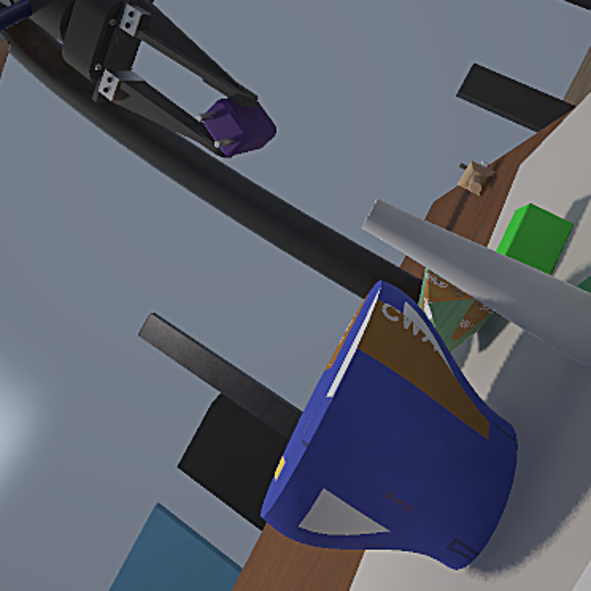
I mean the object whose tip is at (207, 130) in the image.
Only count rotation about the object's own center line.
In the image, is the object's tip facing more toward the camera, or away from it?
toward
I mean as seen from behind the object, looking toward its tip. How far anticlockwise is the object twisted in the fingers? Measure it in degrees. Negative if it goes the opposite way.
23
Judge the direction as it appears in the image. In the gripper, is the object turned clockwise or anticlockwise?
clockwise
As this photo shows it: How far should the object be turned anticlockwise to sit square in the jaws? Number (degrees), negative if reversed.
23
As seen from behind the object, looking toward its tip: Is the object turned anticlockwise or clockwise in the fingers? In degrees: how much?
anticlockwise, 23 deg
